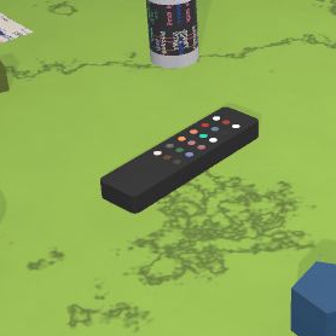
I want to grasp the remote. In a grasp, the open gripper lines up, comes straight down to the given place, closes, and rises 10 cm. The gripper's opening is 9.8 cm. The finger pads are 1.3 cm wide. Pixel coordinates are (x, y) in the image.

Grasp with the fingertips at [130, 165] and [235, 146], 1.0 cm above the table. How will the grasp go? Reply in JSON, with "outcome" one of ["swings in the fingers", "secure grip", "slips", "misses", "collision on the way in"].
{"outcome": "collision on the way in"}
